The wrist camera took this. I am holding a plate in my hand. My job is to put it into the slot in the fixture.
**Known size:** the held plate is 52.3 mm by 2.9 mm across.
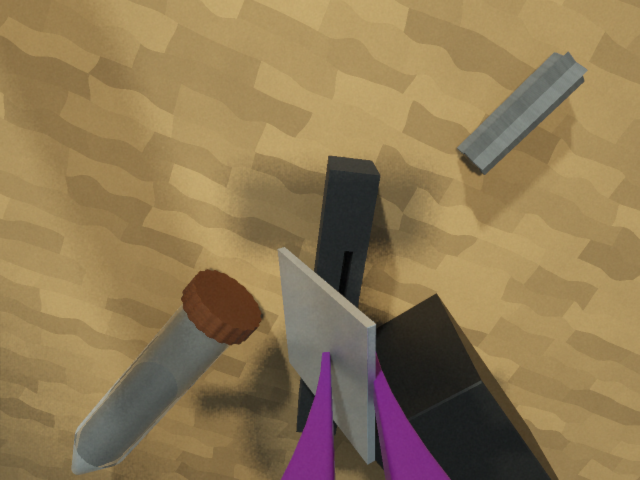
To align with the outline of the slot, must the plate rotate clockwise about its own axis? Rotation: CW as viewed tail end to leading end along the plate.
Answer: yes

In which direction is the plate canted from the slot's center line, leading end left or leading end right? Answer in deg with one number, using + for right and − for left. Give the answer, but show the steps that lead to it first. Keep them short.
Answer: Leading end at [286, 307]
50 mm back along its center line: [358, 386]
If it were straight, that would be at [274, 398]
The difference has a component of 83.6 px right
At about 3.42 px/mm, that's 83.6 / 3.42 = 24.4 mm
Its tail end leans asin(24.4 / 50) = 29° that way, so its leading end points left
Answer: -29

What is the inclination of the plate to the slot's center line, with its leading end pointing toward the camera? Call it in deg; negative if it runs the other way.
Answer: 1

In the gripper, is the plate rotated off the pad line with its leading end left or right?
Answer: left

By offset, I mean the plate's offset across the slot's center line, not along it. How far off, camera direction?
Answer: 2.9 mm too close to the camera.

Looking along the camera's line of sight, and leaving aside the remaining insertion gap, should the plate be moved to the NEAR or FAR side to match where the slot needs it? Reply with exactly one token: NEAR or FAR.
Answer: FAR
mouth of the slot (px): [339, 311]
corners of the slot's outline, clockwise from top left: [344, 250], [353, 251], [335, 364], [327, 364]
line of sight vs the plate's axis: 39 degrees
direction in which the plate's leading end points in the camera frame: [-0.50, -0.35, 0.79]
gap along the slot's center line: 3.2 mm
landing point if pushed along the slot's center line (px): [287, 303]
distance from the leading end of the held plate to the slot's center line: 21.1 mm
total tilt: 29 degrees
